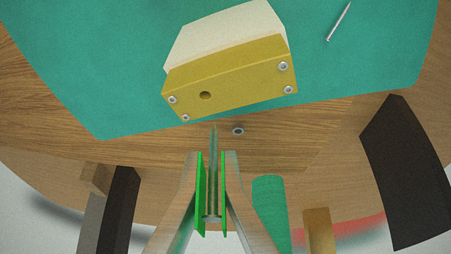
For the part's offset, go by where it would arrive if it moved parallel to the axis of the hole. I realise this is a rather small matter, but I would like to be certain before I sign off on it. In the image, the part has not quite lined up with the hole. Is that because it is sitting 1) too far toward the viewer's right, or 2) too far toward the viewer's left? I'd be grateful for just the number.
1

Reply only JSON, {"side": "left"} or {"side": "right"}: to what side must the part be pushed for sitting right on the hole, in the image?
{"side": "left"}
